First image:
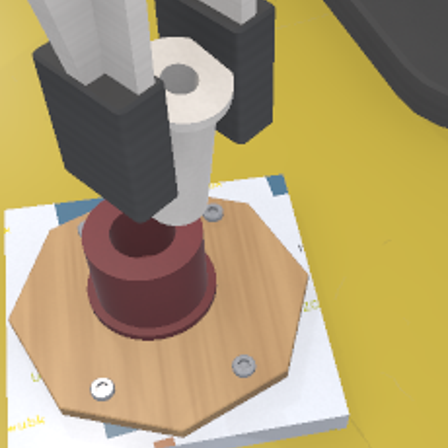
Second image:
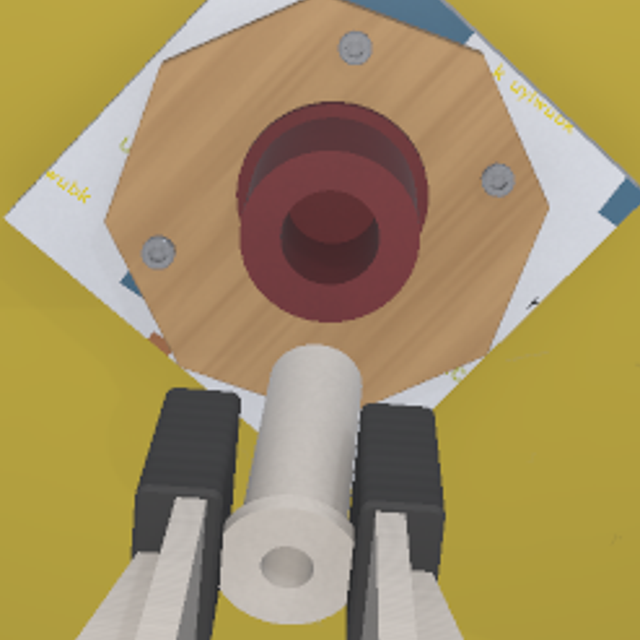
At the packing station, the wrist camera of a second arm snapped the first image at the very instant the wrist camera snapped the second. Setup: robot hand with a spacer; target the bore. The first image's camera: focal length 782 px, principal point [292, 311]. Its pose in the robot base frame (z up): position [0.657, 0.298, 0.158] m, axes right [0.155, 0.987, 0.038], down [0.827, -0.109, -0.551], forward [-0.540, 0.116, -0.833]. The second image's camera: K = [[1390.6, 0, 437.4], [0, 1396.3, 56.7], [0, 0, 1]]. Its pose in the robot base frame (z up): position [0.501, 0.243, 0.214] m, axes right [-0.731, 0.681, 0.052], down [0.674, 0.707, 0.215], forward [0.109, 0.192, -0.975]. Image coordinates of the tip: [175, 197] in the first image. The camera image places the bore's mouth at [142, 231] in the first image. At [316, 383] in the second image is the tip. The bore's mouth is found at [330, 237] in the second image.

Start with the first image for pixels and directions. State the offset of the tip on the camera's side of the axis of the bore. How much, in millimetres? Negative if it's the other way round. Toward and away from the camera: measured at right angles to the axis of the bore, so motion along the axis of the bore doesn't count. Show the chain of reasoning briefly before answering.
The first image: tip at [175, 197], bore at [142, 231]
The second image: tip at [316, 383], bore at [330, 237]
Let g be the gap along the axis, d the offset away from the first image's camera, and s the offset to the right in the first image
s ≈ 7.3 mm
In the first image it looks 5.1 mm out along the axis: 0.64 g + 0.77 d - 0.03 s = 5.1
In the second image it looks 18.3 mm out along the axis: 0.34 g - 0.73 d + 0.59 s = 18.3
Solving: g = 20.1 mm, d = -9.8 mm
Final answer: 9.8

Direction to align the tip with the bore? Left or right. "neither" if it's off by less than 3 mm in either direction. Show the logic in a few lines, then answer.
Tip at [175, 197], bore at [142, 231]
Gap along the axis ≈ 20.0 mm
Pushed straight in, it lands at [184, 263]
Its miss has a component of 35.9 px right
Scale that way ≈ 4.91 px/mm
Offset = 35.9 / 4.91 = 7.3 mm
Final answer: left

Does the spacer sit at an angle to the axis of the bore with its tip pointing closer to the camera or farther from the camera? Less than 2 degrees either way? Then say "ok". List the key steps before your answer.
If it were straight, the spacer would be seen about 42° from end-on
It's seen about 32° from end-on
Its rear end leans 42 - 32 = 10° closer to the camera, so its tip points farther from the camera
Final answer: farther

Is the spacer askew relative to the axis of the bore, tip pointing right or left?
left
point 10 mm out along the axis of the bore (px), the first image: [136, 199]
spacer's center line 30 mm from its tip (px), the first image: [179, 88]
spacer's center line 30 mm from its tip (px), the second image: [289, 553]
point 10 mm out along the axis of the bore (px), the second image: [328, 263]
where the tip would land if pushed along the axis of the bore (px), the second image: [320, 320]

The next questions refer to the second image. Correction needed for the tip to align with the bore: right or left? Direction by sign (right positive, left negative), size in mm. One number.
0.5
